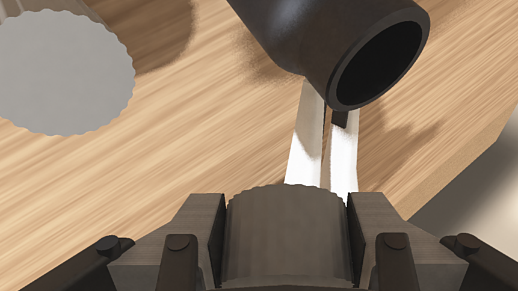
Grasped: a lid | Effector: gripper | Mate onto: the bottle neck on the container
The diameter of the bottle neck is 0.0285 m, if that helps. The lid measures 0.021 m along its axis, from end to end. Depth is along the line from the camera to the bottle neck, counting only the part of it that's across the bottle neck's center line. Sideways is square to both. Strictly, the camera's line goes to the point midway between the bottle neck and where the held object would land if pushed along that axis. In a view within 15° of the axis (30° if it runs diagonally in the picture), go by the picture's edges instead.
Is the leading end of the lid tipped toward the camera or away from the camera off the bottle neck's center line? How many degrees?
14° away
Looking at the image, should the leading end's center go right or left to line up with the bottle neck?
right
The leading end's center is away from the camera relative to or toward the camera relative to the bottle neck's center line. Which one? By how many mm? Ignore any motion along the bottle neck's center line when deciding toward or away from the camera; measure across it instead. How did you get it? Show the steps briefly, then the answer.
Leading end at [286, 209], bottle neck at [378, 67]
Gap along the axis ≈ 8.5 mm
Pushed straight on, it lands at [272, 186]
Its miss has a component of 30.8 px away from the camera
Scale that way ≈ 1.59 px/mm
Offset = 30.8 / 1.59 = 19.4 mm
So: 19.4 mm away
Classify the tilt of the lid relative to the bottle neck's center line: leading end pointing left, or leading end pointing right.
right
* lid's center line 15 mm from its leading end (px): [286, 261]
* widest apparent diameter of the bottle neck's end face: 131 px
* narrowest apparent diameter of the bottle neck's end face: 55 px
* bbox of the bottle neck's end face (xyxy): [329, 12, 429, 111]
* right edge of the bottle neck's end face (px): [429, 29]
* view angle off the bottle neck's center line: 63°
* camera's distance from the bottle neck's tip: 8.0 cm
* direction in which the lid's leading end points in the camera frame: [0.00, -0.87, 0.50]
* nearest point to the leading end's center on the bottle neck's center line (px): [402, 92]
